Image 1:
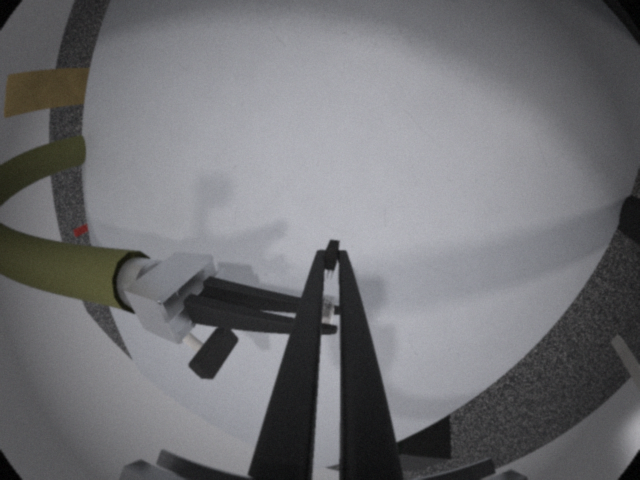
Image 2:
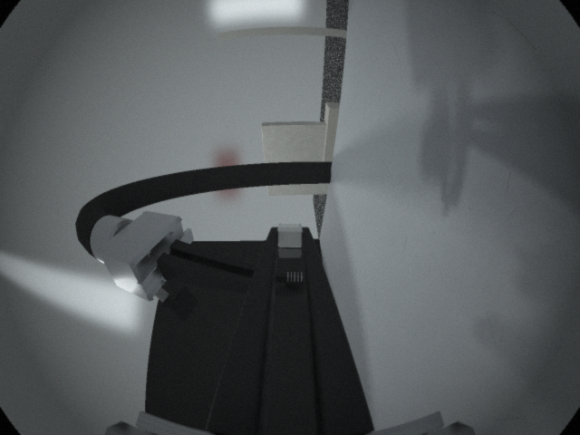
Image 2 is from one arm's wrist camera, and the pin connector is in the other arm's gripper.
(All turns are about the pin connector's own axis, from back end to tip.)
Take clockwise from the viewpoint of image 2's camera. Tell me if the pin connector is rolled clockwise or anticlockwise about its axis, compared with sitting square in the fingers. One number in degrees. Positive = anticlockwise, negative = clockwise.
10

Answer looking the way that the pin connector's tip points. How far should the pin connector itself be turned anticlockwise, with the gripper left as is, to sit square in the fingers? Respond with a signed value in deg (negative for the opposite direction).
10
